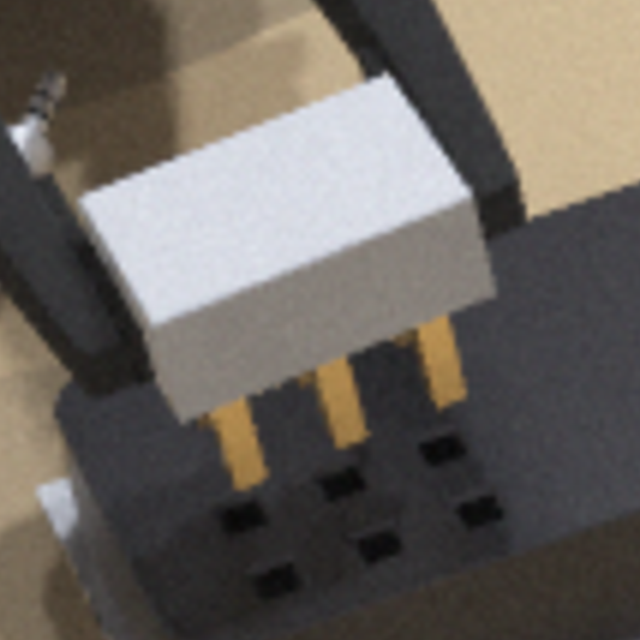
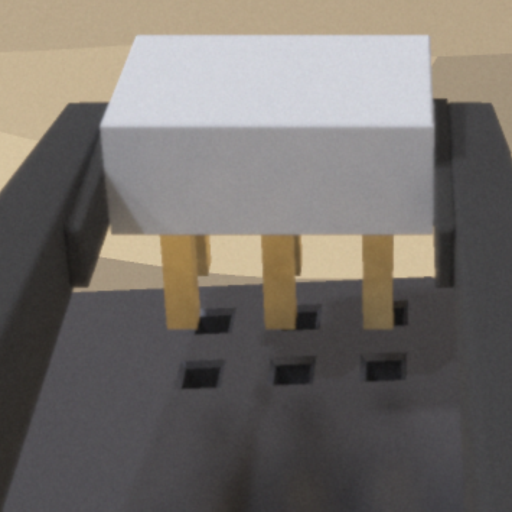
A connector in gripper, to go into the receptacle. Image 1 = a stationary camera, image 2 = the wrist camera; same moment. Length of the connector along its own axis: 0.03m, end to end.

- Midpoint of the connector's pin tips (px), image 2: [284, 293]
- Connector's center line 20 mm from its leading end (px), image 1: [291, 268]
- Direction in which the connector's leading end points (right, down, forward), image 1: [0.19, 0.75, 0.64]
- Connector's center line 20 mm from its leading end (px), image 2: [278, 154]
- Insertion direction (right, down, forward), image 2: [0.07, 0.89, 0.45]
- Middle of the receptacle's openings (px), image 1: [360, 510]
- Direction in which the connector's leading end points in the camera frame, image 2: [0.00, 0.90, 0.44]
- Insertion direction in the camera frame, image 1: [0.13, 0.78, 0.62]
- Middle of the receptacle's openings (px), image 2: [295, 343]
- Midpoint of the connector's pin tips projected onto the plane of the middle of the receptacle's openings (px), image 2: [293, 368]
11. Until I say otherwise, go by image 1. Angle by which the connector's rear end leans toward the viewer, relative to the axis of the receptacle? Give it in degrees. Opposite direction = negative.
1
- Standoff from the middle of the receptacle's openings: 12 mm
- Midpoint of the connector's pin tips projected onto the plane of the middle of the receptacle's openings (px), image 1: [342, 481]
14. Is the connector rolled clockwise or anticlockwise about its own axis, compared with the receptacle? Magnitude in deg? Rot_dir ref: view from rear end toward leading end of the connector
1° anticlockwise
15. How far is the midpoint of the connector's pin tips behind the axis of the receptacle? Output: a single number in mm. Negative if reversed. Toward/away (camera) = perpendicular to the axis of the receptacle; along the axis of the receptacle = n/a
5
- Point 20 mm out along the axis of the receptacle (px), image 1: [336, 373]
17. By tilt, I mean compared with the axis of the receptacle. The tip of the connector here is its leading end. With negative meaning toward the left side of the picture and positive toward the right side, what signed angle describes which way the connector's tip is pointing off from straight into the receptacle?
+3°
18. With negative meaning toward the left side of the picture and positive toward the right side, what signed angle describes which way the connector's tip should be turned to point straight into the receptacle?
-3°
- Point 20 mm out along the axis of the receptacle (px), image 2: [280, 214]
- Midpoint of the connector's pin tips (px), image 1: [327, 403]
